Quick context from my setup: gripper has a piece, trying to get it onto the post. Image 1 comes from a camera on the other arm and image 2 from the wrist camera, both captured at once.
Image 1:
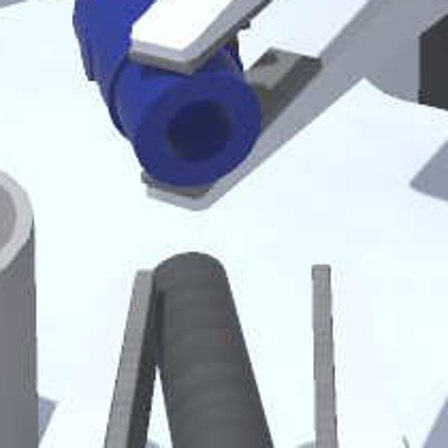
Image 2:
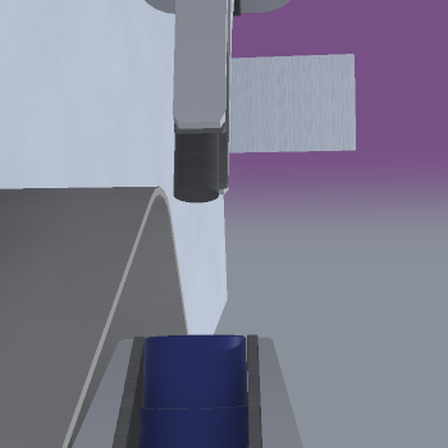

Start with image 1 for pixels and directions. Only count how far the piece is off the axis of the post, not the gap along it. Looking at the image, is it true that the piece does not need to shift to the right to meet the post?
Yes
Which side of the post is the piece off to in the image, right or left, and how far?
Right, 6.0 mm
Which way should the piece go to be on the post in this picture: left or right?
left
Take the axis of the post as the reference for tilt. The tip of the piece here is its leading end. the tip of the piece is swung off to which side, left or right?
right
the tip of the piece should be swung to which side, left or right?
left
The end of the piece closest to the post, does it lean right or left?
It leans right.
